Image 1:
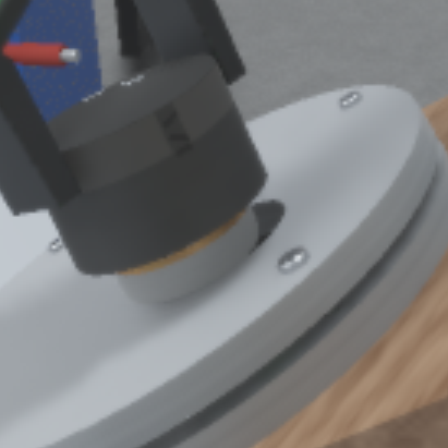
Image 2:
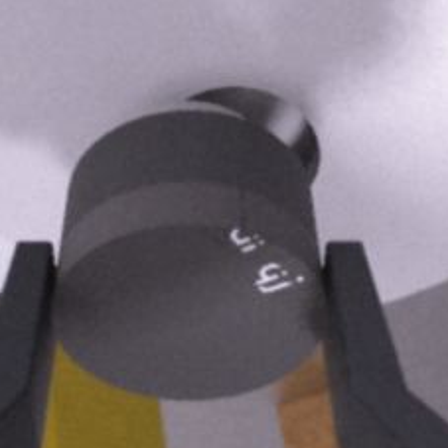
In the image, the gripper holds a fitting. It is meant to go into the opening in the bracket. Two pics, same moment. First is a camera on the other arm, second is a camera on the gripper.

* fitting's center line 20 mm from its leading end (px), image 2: (189, 243)
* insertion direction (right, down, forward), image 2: [0.08, -0.56, 0.83]
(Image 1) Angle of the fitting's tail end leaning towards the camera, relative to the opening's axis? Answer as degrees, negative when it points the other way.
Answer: 1.9
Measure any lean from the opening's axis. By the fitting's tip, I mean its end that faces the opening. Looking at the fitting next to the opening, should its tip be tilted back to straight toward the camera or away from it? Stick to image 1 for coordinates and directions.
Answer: Its tip should be tilted back toward the camera.
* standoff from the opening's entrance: 1.9 mm
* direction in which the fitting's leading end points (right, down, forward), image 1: [0.41, 0.91, 0.12]
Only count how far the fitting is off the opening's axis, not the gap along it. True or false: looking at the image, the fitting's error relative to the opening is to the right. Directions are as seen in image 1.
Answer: False
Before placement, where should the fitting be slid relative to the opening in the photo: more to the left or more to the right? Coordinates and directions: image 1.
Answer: It should be slid more to the right.
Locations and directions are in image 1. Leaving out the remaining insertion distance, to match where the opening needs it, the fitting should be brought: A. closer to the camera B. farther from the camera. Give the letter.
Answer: B
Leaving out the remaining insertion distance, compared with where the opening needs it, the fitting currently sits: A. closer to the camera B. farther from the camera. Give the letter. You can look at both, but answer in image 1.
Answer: A
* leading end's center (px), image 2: (189, 162)
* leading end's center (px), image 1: (193, 262)
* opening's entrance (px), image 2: (236, 156)
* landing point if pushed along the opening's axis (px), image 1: (197, 270)
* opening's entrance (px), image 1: (221, 244)
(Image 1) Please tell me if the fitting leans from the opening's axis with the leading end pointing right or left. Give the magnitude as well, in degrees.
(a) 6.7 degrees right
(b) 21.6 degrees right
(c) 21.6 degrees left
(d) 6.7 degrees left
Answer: d
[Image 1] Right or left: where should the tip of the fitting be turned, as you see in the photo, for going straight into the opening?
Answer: right
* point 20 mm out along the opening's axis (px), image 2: (231, 228)
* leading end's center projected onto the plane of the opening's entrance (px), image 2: (190, 156)
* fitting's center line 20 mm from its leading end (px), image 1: (152, 175)
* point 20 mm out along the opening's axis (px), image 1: (171, 164)
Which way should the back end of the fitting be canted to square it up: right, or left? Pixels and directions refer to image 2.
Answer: It should be canted left.
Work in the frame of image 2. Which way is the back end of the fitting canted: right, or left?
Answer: It's canted right.
